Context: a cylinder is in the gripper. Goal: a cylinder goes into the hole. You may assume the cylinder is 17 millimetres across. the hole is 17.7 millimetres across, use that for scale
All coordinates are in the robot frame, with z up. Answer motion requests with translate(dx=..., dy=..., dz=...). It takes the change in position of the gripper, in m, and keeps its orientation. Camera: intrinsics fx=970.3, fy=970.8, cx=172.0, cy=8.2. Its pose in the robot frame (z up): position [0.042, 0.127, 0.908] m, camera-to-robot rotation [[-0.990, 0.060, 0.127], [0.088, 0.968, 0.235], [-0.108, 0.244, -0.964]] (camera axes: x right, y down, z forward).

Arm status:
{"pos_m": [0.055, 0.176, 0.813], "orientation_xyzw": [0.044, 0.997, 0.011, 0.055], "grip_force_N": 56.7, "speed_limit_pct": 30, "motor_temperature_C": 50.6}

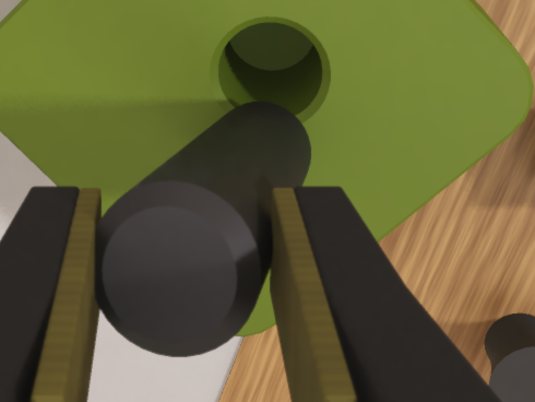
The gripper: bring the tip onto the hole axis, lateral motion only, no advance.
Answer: translate(dx=-0.002, dy=-0.012, dz=0.000)
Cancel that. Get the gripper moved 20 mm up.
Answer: translate(dx=0.000, dy=0.000, dz=0.020)
